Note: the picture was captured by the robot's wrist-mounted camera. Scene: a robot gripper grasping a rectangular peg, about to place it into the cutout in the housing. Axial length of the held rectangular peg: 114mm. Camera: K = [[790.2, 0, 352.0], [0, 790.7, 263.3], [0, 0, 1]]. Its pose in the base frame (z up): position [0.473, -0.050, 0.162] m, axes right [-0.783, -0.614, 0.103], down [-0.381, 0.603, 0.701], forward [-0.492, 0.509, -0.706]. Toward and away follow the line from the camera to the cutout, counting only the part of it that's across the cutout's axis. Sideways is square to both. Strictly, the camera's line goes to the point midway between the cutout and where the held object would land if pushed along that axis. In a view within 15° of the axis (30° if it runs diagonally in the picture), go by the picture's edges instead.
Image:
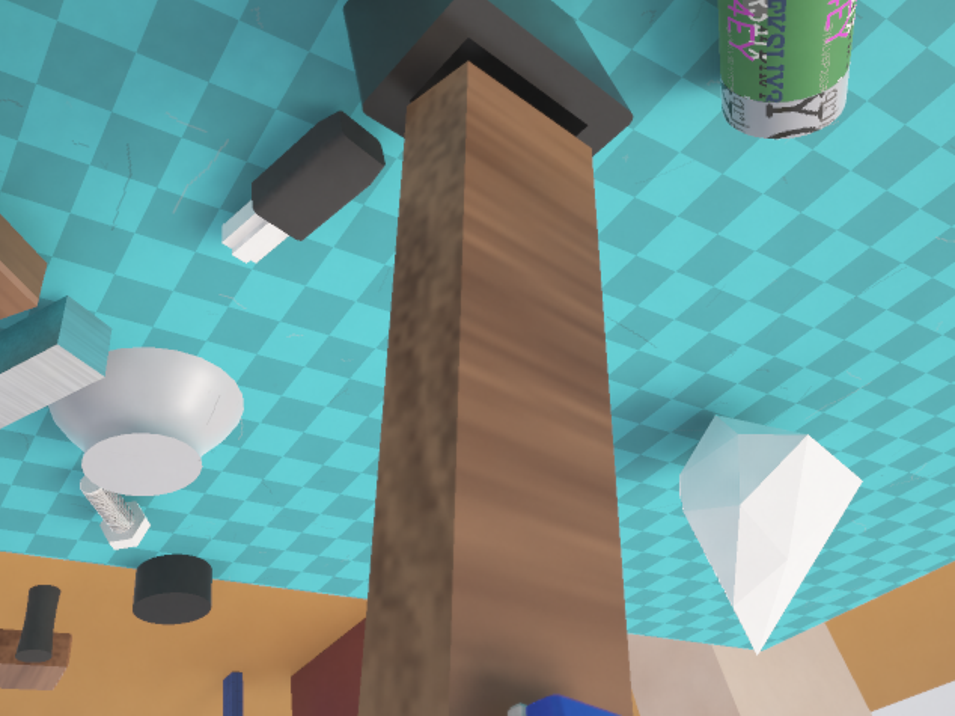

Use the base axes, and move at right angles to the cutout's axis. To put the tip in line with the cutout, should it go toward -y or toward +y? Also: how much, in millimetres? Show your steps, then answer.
Move to the right ≈ 0.7 mm, along [-0.44, -0.90, 0.00]
Move further from the camera ≈ 1.3 mm, along [-0.90, 0.44, 0.00]
y: 0.7 × -0.9 + 1.3 × 0.44 = -0.1 mm
Final answer: -y, 0.1 mm

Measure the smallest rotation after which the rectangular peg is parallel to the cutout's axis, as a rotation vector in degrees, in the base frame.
[19, 0, 0]

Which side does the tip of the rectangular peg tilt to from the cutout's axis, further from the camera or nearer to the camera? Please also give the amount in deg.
nearer, 9°

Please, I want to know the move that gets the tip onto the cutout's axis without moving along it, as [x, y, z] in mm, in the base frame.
[-1.4, -0.1, 0.0]

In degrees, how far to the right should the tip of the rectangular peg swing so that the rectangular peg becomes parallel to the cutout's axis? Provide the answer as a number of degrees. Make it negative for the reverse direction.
-16

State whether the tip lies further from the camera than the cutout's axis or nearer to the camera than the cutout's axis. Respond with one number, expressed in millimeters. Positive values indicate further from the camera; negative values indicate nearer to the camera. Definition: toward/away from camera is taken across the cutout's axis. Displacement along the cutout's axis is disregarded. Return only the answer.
-1.3

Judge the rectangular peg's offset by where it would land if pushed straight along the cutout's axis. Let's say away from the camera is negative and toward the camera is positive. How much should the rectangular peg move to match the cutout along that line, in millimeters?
-1.3 mm

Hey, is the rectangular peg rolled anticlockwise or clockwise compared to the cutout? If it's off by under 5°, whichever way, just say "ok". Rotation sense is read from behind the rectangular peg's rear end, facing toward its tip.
ok

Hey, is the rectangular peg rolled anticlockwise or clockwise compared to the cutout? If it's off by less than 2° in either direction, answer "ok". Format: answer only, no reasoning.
ok

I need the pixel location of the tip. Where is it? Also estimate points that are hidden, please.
(500, 122)

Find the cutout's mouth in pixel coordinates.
(501, 113)

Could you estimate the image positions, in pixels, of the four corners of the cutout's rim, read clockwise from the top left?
(468, 37), (588, 125), (529, 178), (409, 101)

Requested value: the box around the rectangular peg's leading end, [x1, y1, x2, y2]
[416, 62, 582, 173]

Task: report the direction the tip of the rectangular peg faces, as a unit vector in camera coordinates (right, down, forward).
[0.10, -0.86, 0.51]

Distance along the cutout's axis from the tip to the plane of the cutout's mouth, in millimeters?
4.1 mm

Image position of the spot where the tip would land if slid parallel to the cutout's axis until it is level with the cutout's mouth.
(495, 110)

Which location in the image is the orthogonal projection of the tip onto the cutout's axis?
(506, 126)
